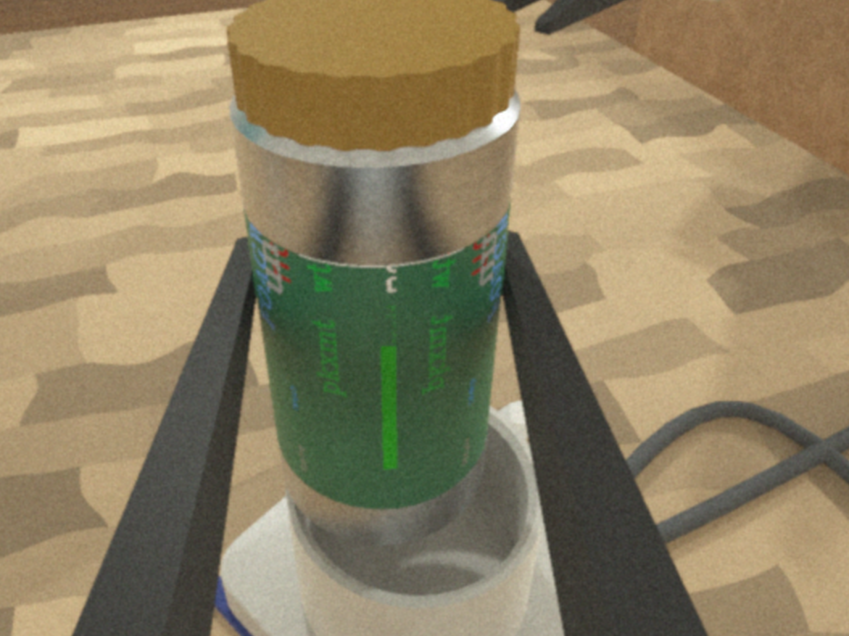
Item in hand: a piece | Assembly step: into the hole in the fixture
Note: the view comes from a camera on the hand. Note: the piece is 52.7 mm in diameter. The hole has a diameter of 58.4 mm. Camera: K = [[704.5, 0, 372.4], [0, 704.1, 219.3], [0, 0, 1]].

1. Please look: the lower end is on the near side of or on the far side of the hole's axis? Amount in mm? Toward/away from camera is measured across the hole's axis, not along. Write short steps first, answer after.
Lower end at (382, 455), hole at (414, 478)
Gap along the axis ≈ 1.9 mm
Pushed straight in, it lands at (382, 460)
Its miss has a component of 18.2 px to the far side
Scale that way ≈ 3.25 px/mm
Offset = 18.2 / 3.25 = 5.6 mm
Answer: 5.6 mm to the far side
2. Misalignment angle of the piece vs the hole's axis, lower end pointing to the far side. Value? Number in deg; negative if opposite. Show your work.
Lower end at (382, 455)
50 mm back along its center line: (379, 311)
If it were straight, that would be at (379, 311)
The difference has a component of 0.0 px to the far side
At about 2.97 px/mm, that's 0.0 / 2.97 = 0.0 mm
Its top leans asin(0.0 / 50) = 0° that way
Answer: 0
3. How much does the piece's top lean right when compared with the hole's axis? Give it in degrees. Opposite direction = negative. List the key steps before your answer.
Lower end at (382, 455)
50 mm back along its center line: (379, 311)
If it were straight, that would be at (379, 311)
The difference has a component of 0.0 px left
At about 4.46 px/mm, that's 0.0 / 4.46 = 0.0 mm
Its top leans asin(0.0 / 50) = 0° that way
Answer: 0
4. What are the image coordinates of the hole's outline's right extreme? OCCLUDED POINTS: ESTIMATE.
(527, 479)
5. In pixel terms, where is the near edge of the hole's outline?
(417, 590)
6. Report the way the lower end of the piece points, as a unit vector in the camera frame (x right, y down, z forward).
[0.02, 0.83, 0.56]
